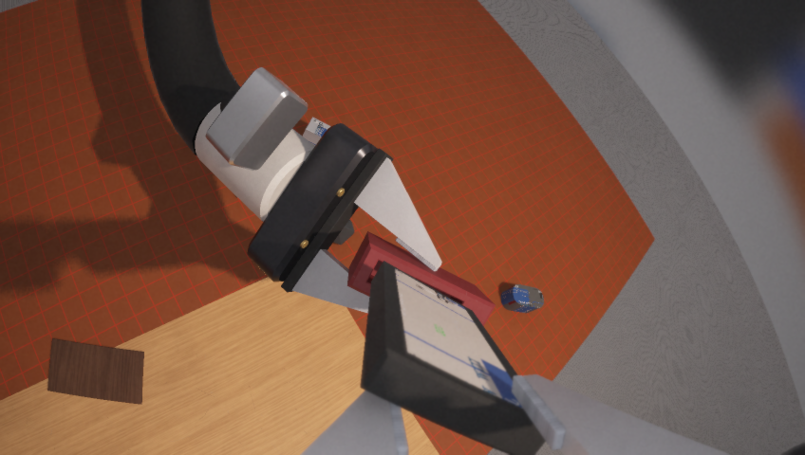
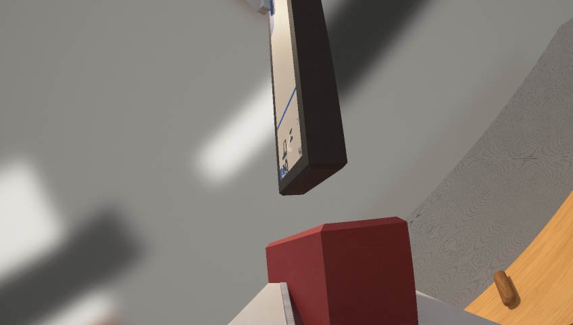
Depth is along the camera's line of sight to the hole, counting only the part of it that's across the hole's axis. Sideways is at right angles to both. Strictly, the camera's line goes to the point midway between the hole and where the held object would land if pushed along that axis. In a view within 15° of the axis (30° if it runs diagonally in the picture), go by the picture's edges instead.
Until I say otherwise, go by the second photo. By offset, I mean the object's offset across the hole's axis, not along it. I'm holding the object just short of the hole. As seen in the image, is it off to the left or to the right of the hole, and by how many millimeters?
To the left, 2.5 mm
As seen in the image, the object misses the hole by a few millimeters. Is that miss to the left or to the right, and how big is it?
To the left, 2.5 mm
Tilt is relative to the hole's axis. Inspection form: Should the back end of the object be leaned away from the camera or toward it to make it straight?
The back end should be leaned 3° away from the camera.
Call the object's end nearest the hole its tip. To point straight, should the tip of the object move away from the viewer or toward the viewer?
toward
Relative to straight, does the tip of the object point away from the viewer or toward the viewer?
away
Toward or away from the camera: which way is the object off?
Toward the camera
